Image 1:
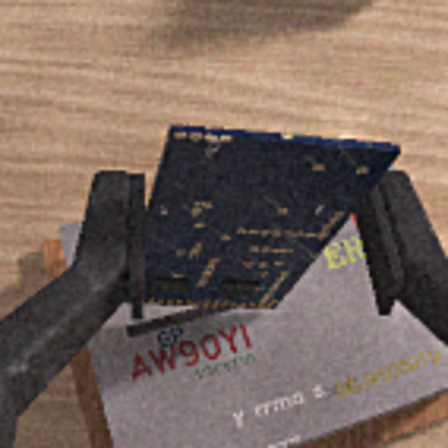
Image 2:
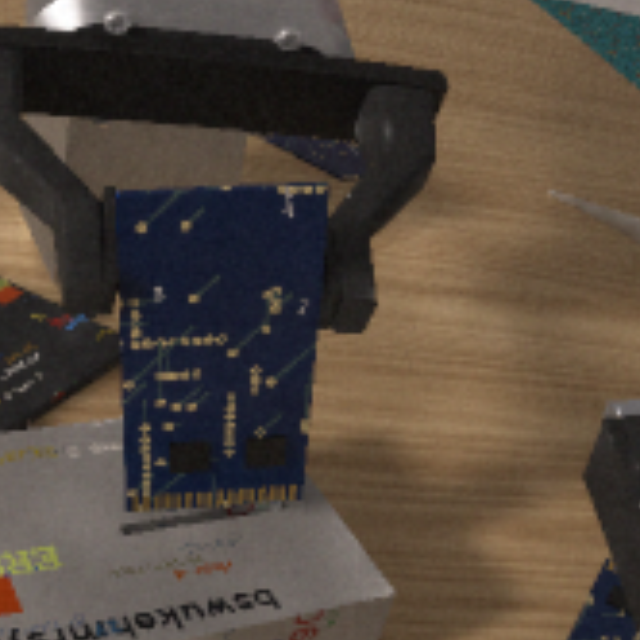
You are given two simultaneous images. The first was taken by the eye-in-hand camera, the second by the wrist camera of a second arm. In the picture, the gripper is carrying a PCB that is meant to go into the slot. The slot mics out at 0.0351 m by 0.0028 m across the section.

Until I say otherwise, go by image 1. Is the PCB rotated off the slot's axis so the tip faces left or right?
left
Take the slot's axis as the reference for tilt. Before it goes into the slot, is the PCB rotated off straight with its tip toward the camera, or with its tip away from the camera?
It's rotated with its tip toward the camera.
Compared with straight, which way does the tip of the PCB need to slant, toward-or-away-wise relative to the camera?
Away from the camera
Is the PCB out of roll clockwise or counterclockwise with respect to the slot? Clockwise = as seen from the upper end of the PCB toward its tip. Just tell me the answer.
clockwise
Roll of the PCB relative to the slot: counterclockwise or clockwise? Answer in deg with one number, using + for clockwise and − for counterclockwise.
16
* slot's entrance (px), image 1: (203, 311)
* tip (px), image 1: (199, 303)
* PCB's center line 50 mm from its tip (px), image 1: (260, 194)
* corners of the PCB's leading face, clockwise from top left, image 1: (122, 296), (273, 302), (274, 309), (122, 303)
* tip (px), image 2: (214, 504)
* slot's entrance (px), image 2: (205, 516)
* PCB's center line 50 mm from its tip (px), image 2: (221, 277)
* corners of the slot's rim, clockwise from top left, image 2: (118, 525), (282, 499), (288, 508), (123, 535)
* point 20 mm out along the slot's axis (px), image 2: (222, 433)
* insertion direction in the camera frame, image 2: [-0.11, 0.81, 0.57]
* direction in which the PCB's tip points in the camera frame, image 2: [0.02, 0.79, 0.62]
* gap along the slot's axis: 4 mm
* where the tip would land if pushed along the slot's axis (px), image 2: (211, 519)
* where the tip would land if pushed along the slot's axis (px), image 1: (198, 308)
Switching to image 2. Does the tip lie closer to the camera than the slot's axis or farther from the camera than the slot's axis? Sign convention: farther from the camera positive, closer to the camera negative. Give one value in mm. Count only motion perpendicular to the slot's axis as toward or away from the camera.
0
